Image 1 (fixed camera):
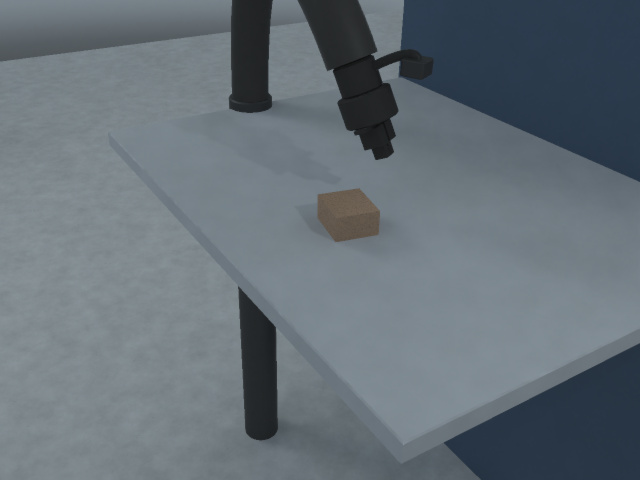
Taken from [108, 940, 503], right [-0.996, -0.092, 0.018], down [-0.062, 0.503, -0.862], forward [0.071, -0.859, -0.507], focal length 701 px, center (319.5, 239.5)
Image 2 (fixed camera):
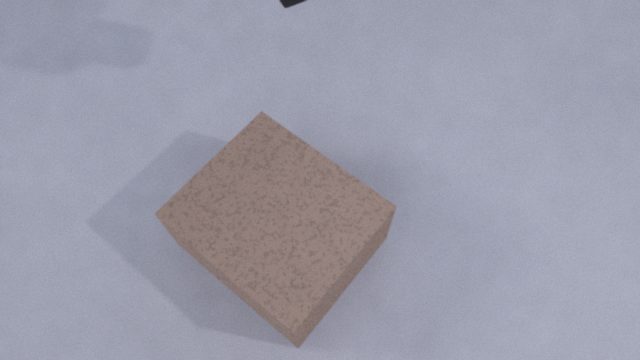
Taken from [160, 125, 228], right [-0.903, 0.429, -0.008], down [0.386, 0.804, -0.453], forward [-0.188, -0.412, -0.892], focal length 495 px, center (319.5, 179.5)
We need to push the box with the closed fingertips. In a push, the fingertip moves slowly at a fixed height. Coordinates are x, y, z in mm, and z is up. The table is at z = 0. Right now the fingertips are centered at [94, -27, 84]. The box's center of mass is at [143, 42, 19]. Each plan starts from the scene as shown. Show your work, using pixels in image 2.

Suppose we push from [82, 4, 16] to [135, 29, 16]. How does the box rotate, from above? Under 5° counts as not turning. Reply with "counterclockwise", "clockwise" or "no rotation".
Center of mass: [279, 227]
Path: [358, 120] to [284, 200]
Looking along the push, its line passes 8 mm right of the center of mass.
Pushing on the right turns it counterclockwise.
Answer: counterclockwise

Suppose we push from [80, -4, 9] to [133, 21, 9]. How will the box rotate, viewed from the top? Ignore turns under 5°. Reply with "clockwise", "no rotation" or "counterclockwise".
Center of mass: [279, 227]
Path: [354, 113] to [281, 191]
Looking along the push, its line passes 15 mm right of the center of mass.
Pushing on the right turns it counterclockwise.
Answer: counterclockwise
